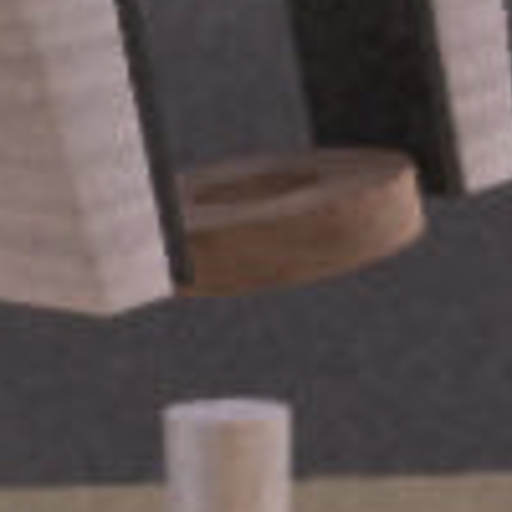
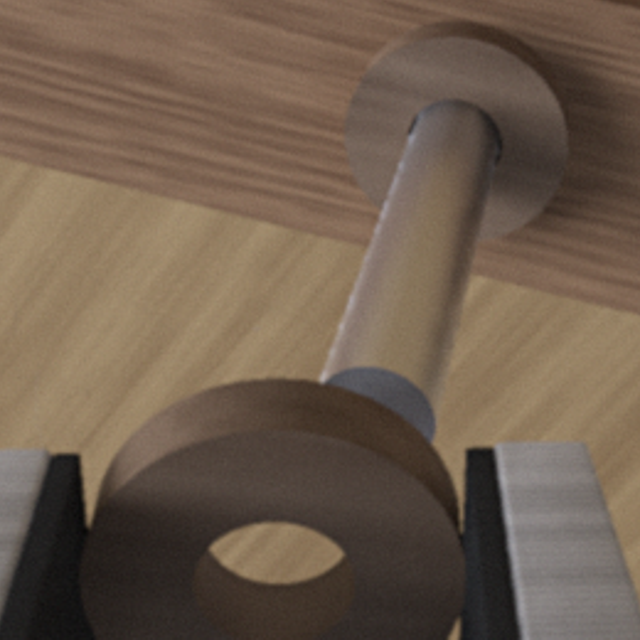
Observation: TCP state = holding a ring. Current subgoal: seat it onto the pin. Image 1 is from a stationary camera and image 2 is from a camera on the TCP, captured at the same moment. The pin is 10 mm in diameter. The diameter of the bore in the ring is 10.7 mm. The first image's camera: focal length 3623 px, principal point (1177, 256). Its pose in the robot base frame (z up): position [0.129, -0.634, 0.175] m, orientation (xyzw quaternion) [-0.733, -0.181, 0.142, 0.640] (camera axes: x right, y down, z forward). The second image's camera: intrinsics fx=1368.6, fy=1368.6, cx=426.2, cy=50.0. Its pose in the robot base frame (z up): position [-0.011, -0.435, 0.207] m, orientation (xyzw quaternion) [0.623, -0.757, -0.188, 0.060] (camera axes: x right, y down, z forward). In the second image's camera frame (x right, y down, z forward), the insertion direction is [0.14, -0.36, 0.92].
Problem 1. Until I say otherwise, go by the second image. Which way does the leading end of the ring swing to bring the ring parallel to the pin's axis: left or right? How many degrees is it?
right, 11°

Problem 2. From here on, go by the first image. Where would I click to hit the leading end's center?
(268, 253)

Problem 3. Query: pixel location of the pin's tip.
(227, 411)

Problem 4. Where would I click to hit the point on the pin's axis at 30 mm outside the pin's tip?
(222, 49)

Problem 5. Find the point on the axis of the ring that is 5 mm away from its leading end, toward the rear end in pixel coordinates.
(257, 195)

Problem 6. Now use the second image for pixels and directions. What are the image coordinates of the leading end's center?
(279, 525)

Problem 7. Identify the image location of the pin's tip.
(372, 420)

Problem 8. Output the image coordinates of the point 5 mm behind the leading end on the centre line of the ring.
(275, 578)

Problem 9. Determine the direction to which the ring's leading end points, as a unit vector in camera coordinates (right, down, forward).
[-0.04, -0.39, 0.92]

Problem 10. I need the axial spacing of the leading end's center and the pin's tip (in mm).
13 mm

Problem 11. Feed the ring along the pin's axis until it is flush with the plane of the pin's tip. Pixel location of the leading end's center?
(318, 415)

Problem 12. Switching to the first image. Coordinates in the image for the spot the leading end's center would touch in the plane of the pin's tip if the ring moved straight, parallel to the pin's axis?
(270, 404)

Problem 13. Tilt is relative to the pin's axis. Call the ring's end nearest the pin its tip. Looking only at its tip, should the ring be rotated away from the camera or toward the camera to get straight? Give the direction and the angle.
Toward the camera, 5°

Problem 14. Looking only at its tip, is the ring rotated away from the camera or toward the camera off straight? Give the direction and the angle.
Away from the camera, 5°
